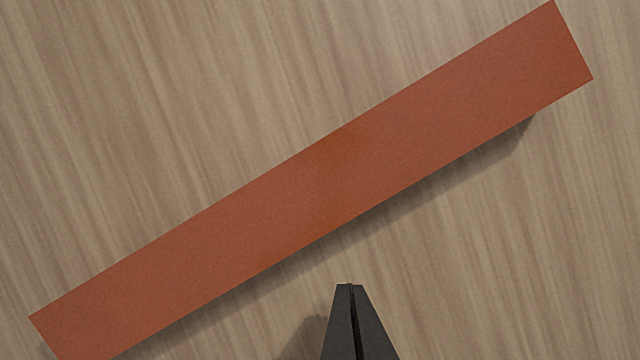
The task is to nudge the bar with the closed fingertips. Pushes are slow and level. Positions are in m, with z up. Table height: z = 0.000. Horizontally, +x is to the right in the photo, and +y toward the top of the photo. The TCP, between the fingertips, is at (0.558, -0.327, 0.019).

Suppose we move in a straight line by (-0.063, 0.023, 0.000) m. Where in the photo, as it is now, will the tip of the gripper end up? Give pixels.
(199, 240)

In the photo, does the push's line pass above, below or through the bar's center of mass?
Below it

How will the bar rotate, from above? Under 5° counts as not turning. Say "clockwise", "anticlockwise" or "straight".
clockwise

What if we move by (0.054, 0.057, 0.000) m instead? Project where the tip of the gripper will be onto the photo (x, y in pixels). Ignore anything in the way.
(484, 158)
